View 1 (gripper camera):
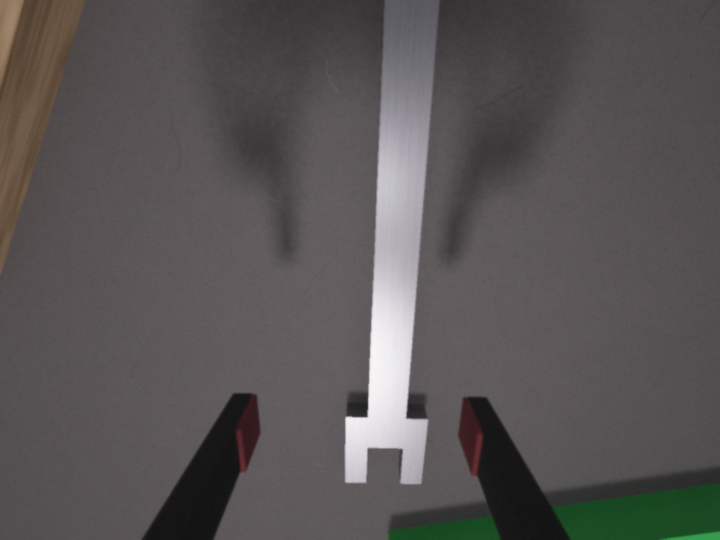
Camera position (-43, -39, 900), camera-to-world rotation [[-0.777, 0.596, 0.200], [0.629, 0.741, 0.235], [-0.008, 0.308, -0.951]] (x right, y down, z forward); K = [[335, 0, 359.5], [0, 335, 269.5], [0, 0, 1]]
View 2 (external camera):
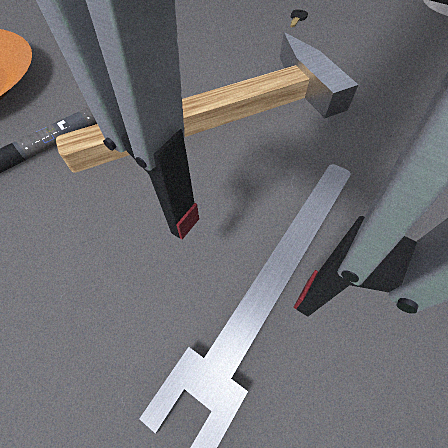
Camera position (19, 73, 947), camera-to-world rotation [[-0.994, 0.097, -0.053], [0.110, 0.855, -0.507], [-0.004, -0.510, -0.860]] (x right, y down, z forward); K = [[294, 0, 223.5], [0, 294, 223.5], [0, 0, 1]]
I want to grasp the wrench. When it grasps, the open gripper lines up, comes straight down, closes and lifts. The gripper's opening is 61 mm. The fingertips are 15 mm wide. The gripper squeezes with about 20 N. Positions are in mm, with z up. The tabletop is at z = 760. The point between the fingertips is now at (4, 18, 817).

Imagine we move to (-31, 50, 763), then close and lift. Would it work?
No.
